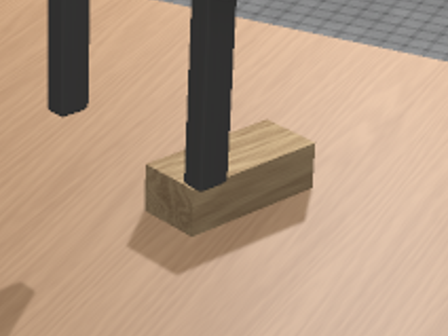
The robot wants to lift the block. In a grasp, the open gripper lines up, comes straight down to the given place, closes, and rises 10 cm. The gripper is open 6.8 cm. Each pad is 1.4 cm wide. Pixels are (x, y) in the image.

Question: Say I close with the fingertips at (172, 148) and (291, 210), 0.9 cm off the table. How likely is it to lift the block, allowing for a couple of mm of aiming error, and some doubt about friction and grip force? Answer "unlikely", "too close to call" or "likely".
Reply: likely
